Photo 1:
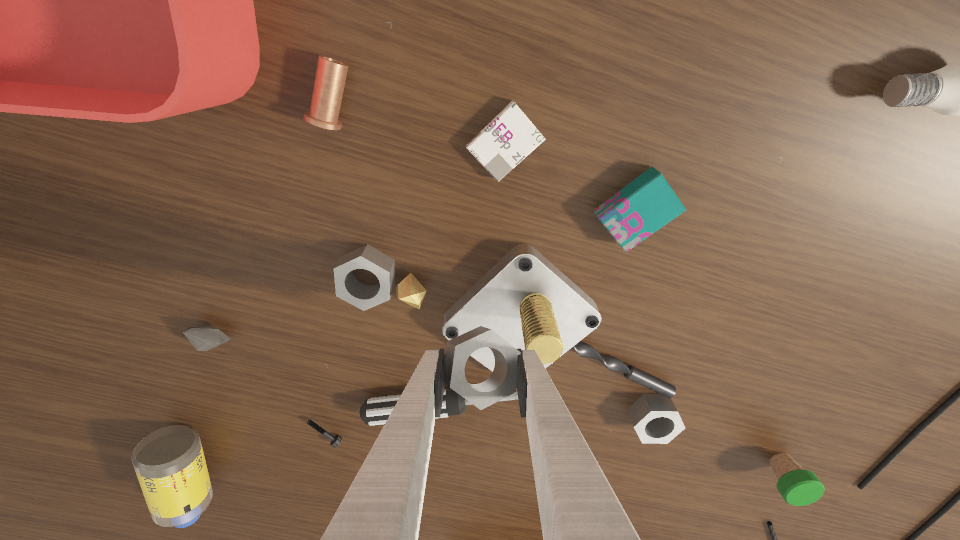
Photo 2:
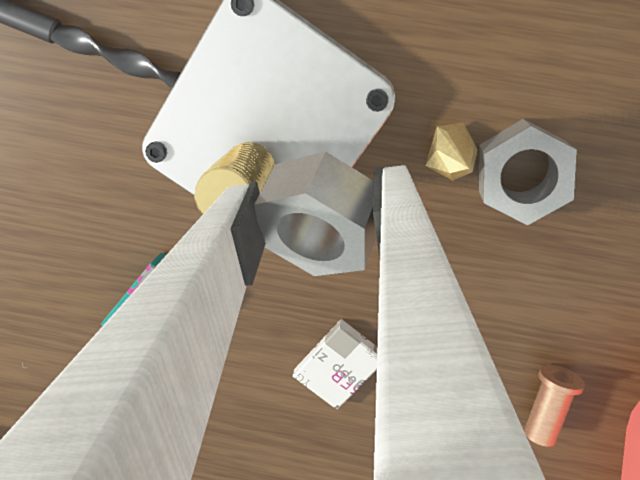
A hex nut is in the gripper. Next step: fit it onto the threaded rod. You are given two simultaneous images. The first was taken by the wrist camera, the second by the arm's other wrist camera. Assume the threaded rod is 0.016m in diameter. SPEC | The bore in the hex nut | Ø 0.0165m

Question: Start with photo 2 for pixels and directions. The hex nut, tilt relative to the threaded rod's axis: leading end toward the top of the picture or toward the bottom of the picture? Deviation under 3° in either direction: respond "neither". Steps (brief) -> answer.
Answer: Leading end at x=328, y=195
10 mm back along its center line: x=315, y=226
If it were straight, that would be at x=324, y=207
The difference has a component of 21.2 px toward the bottom of the picture
At about 4.18 px/mm, that's 21.2 / 4.18 = 5.1 mm
Its tail end leans asin(5.1 / 10) = 31° that way, so its leading end points toward the top of the picture
Final answer: Up
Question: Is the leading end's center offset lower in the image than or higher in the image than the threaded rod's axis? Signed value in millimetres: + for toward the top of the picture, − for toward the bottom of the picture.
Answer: 3.7
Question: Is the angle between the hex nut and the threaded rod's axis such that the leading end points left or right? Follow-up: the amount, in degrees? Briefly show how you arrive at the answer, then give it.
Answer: Leading end at x=328, y=195
10 mm back along its center line: x=315, y=226
If it were straight, that would be at x=324, y=207
The difference has a component of 10.0 px left
At about 4.35 px/mm, that's 10.0 / 4.35 = 2.3 mm
Its tail end leans asin(2.3 / 10) = 13° that way, so its leading end points right
Final answer: Right, 13°
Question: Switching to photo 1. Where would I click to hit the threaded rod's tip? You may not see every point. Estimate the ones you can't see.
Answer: x=544, y=350
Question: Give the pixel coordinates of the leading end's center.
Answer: x=475, y=363
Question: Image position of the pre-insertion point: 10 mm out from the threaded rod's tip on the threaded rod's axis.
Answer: x=547, y=366
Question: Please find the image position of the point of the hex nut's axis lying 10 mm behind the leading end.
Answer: x=483, y=367
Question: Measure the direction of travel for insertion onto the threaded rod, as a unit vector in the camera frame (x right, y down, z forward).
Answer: [0.00, -0.46, 0.89]
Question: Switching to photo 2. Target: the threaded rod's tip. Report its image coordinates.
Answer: x=223, y=196
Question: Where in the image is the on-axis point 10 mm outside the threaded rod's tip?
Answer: x=213, y=208
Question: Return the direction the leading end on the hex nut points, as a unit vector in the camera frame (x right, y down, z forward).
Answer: [0.32, -0.75, 0.58]
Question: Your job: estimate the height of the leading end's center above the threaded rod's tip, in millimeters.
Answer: 8.8 mm
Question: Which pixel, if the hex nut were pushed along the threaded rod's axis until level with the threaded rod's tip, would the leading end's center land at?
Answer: x=332, y=186
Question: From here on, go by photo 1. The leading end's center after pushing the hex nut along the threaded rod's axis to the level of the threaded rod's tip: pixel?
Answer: x=475, y=349
